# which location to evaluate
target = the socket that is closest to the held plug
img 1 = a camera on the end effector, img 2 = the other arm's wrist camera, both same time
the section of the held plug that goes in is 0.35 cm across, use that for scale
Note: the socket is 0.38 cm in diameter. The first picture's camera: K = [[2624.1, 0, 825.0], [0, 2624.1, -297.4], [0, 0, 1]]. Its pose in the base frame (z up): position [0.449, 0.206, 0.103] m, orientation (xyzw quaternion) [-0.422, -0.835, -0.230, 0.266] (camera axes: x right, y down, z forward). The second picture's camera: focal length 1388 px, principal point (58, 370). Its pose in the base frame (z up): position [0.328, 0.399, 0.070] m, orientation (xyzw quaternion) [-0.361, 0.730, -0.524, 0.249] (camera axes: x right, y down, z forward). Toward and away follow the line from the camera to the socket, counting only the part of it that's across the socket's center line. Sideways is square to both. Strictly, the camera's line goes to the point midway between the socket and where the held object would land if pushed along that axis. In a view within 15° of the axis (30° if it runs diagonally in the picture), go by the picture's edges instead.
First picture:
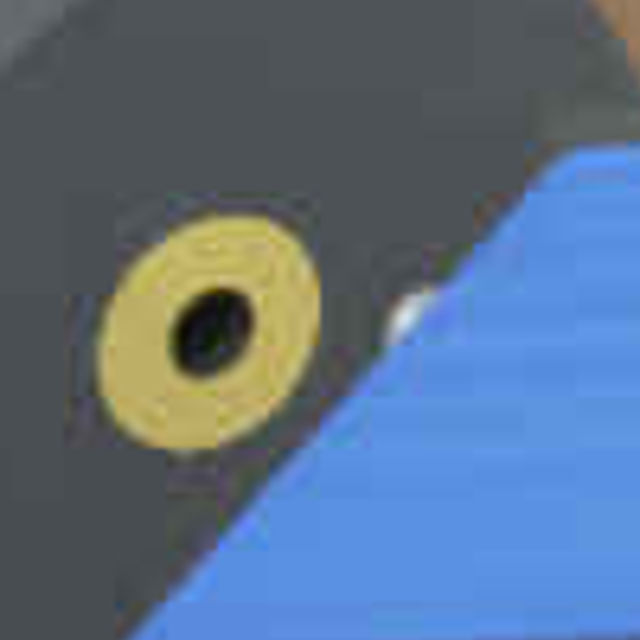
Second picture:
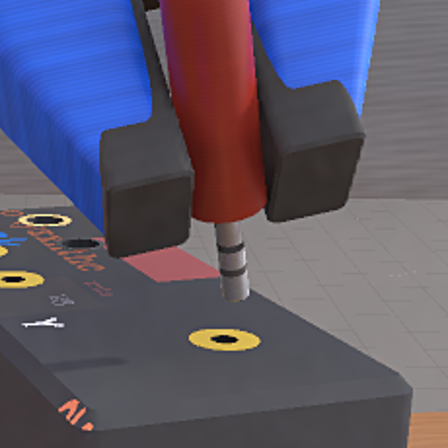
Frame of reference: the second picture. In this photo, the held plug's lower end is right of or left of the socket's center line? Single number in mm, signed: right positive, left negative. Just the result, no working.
+1.3
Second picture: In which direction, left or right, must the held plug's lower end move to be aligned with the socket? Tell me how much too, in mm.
Left, 1.3 mm
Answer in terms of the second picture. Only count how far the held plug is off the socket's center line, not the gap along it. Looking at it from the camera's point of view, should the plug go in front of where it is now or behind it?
behind
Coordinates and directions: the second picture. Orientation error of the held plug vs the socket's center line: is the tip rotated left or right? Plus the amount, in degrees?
Right, 8 deg
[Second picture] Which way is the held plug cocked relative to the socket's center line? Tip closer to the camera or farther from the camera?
Farther
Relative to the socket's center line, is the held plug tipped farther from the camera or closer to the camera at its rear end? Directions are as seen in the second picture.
Closer
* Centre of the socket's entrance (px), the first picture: (212, 333)
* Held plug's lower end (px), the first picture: (406, 327)
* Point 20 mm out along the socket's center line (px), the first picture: (483, 532)
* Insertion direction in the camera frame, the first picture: [-0.64, -0.16, 0.75]
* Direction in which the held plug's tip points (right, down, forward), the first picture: [-0.83, -0.23, 0.51]
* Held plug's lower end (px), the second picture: (236, 297)
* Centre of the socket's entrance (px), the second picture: (224, 339)
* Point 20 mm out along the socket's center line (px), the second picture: (232, 195)
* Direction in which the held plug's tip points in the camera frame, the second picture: [0.16, 0.82, 0.56]
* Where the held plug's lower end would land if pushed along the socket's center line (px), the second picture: (233, 350)
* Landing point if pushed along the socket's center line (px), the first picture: (312, 266)
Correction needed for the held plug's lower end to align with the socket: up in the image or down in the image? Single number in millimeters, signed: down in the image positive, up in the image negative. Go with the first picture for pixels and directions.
+4.3
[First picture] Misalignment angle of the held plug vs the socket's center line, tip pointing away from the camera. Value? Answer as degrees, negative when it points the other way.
-17
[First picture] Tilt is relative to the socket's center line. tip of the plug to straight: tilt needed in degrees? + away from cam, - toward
+17°
